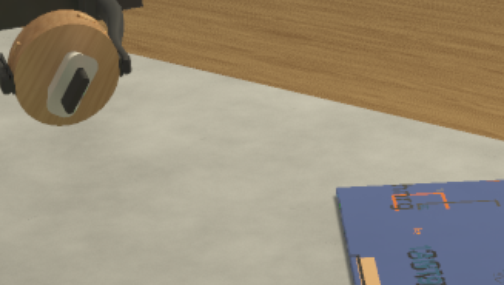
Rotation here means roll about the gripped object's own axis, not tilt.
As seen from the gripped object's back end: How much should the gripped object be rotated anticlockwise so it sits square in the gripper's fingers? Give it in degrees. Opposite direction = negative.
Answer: -32

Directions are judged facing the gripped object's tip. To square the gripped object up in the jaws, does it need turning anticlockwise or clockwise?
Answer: anticlockwise

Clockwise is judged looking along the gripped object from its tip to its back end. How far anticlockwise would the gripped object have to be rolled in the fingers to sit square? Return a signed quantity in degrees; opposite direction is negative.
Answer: 32
